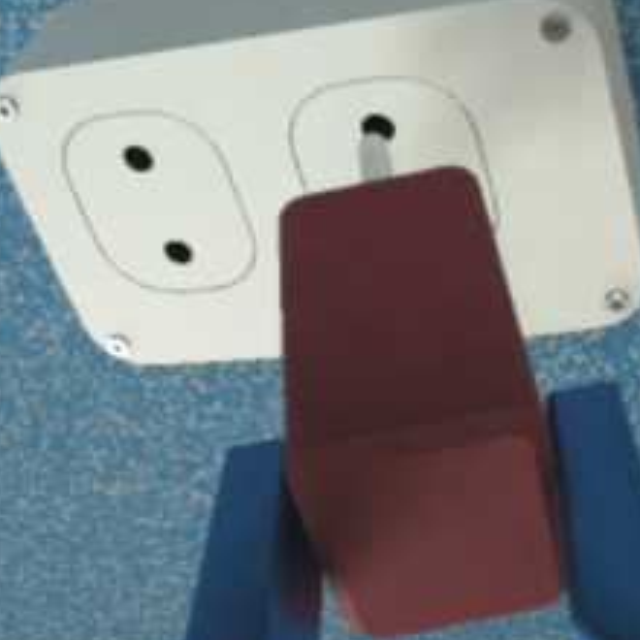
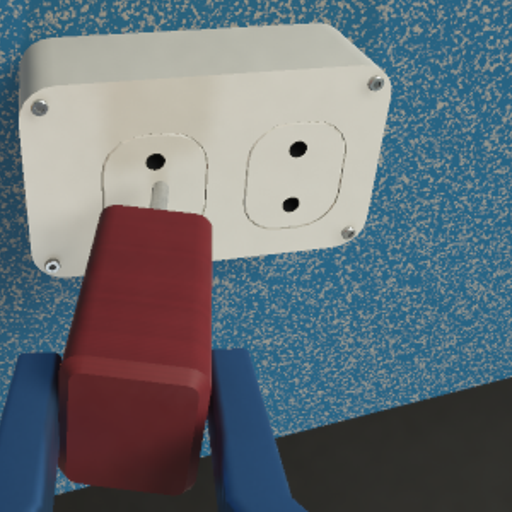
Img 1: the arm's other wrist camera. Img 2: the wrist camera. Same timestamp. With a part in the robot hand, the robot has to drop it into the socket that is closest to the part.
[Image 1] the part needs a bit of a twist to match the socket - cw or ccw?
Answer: ccw

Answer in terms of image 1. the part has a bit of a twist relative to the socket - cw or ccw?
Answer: cw

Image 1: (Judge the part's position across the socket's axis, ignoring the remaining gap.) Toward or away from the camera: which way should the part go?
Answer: Away from the camera

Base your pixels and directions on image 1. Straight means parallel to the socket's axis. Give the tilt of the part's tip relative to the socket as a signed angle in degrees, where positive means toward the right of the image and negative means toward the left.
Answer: -14°

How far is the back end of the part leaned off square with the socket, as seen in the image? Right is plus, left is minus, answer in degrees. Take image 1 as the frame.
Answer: 14°

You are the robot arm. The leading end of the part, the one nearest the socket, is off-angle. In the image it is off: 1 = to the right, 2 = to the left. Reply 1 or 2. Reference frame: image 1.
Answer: 2

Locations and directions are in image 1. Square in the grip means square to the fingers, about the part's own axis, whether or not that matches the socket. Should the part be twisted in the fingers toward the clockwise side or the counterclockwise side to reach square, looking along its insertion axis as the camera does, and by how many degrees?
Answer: the counterclockwise side, 4 degrees

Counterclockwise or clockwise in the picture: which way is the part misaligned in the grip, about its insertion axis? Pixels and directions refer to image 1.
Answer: clockwise

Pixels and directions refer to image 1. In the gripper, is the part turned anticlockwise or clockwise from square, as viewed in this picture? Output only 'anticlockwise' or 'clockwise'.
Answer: clockwise

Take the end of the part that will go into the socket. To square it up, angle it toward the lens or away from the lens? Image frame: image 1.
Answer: Toward the lens

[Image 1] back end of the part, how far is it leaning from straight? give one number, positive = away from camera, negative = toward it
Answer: -6°

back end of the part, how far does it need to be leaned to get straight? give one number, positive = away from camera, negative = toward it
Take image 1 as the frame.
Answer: +6°
